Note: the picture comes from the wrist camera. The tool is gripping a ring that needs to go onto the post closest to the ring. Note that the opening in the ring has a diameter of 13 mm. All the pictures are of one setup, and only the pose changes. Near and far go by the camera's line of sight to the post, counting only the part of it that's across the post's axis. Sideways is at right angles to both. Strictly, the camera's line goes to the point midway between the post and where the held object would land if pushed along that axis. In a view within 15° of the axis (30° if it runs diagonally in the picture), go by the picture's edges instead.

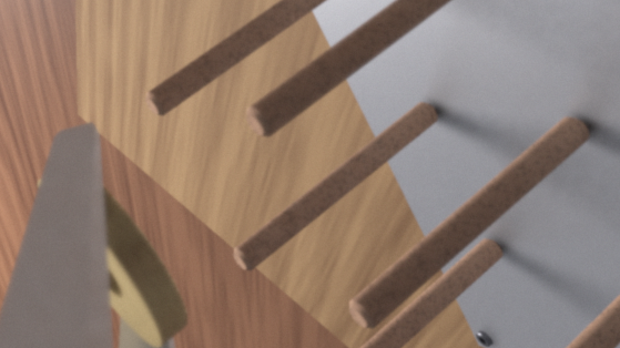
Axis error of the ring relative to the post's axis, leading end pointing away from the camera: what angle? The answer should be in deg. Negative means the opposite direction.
0

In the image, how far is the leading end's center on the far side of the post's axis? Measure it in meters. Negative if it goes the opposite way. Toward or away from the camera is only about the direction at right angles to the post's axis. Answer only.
+0.0012
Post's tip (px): (254, 125)

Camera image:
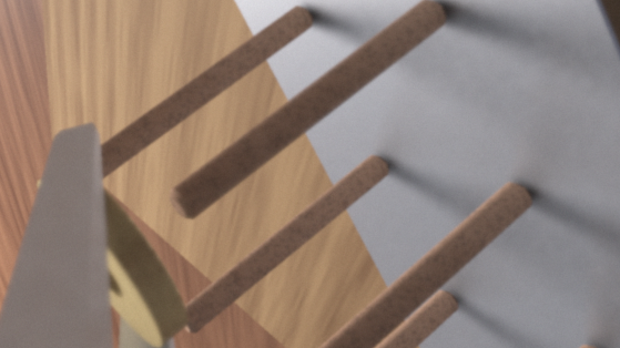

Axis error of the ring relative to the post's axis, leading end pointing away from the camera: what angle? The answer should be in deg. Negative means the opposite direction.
0

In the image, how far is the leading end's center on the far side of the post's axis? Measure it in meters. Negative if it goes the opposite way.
-0.0014
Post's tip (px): (177, 207)

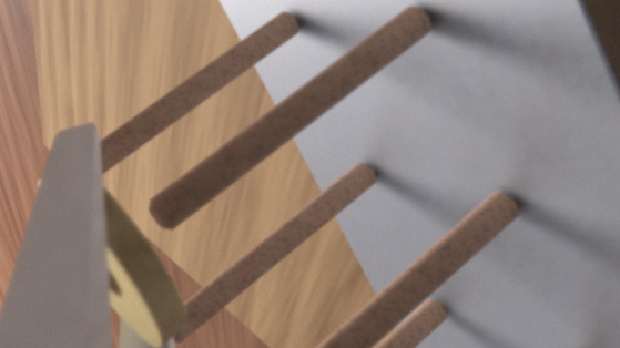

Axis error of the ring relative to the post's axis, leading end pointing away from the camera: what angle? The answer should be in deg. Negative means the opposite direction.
0

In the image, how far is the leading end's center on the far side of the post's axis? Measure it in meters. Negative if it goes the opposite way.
0.0000
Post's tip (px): (156, 218)

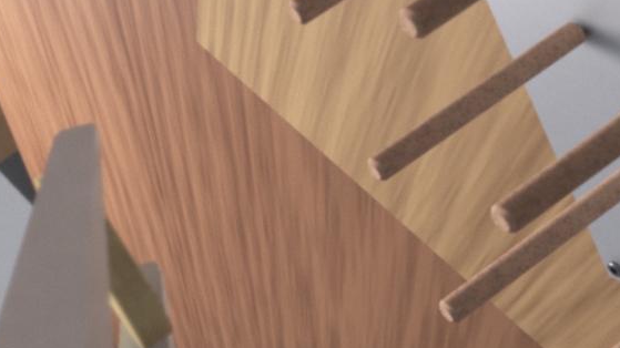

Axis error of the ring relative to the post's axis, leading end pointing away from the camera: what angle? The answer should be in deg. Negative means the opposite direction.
0
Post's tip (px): (407, 26)

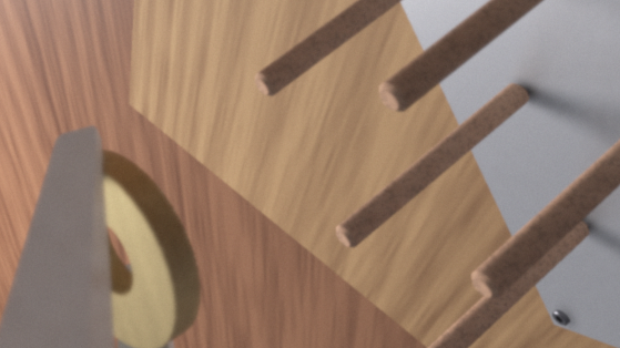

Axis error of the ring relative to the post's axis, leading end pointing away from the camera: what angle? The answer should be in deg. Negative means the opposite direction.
+18

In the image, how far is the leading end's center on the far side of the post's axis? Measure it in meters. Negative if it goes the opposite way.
+0.0013
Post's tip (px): (388, 100)

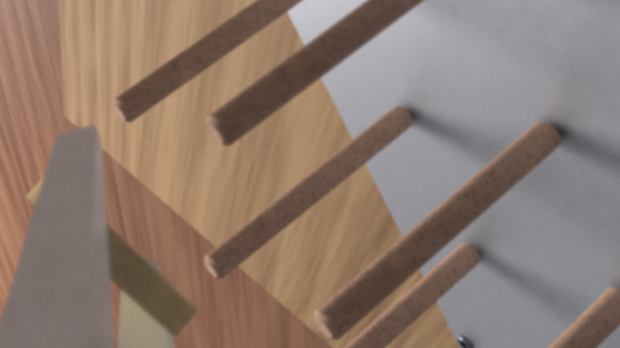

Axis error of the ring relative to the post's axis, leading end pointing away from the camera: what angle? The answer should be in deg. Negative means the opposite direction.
-11
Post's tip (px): (214, 134)

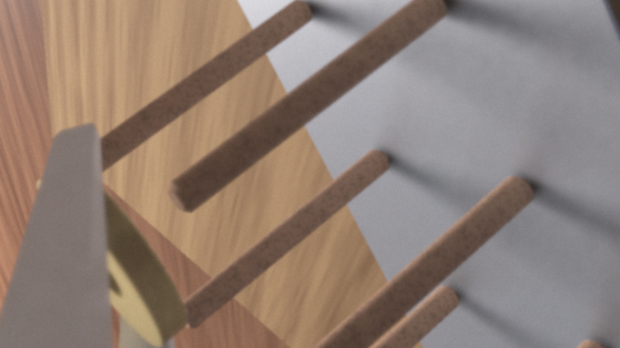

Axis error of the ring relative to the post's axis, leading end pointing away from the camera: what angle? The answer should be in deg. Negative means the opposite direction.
0

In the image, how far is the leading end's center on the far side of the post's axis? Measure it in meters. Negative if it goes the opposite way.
+0.0001
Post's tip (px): (175, 201)

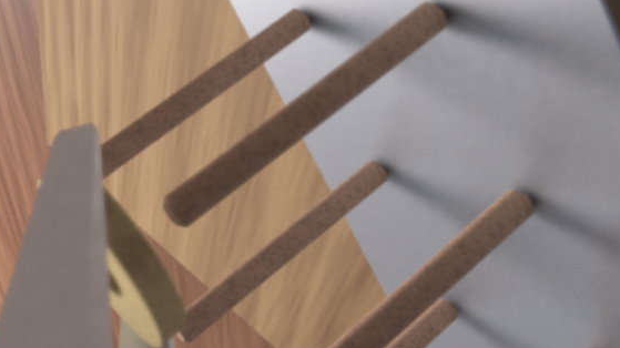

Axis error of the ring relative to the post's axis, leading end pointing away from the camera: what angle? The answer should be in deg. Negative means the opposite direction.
0

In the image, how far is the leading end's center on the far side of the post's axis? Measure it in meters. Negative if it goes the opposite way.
+0.0018
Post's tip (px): (171, 215)
